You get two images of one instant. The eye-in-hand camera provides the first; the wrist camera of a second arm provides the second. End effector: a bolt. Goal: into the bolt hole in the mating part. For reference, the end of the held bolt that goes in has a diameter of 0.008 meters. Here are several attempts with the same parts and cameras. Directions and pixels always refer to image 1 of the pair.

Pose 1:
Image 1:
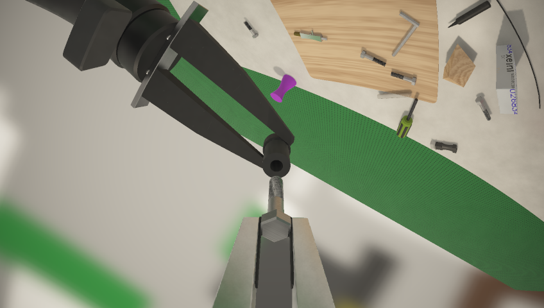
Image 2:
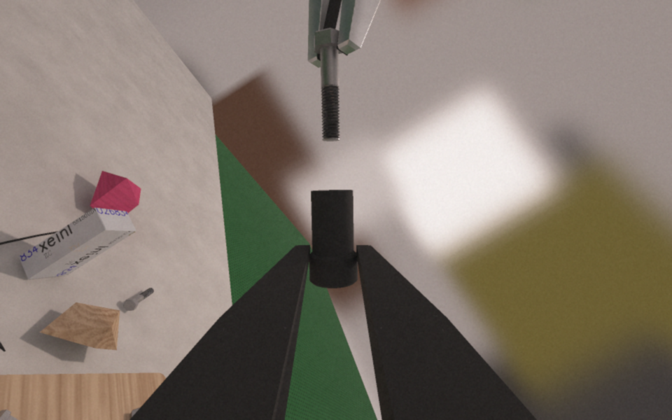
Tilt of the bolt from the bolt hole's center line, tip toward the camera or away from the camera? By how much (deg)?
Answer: 0.0°
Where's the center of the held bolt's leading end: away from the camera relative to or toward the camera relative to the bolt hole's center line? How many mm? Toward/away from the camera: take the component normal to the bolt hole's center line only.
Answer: 0.0 mm
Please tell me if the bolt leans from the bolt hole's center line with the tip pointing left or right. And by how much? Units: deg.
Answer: 0.0°
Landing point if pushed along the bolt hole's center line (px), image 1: (276, 165)
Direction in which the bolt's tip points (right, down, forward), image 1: [0.02, -0.37, 0.93]

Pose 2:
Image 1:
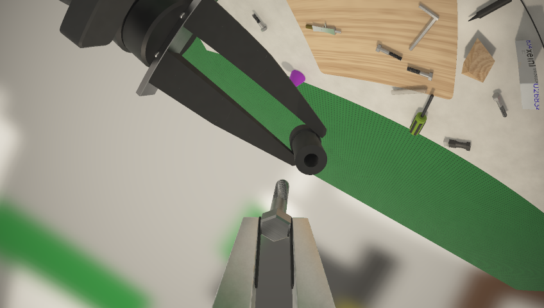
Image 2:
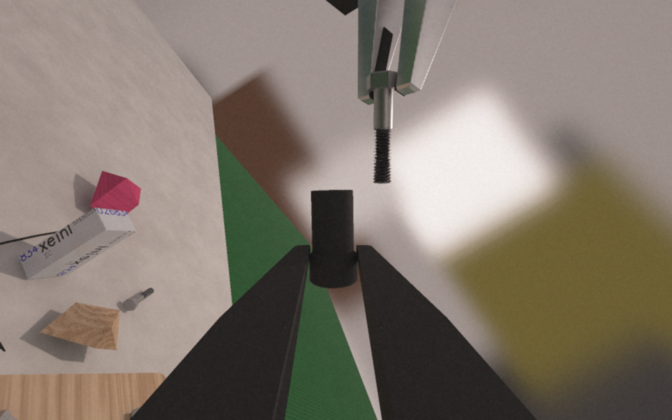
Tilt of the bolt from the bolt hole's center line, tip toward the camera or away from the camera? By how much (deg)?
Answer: Away, 4.7°
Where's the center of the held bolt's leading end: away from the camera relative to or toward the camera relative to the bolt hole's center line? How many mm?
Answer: Away, 11.2 mm
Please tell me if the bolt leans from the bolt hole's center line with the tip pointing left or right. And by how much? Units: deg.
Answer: Right, 4.3°
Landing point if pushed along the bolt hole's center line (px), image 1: (282, 182)
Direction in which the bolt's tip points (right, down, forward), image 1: [0.11, -0.30, 0.95]
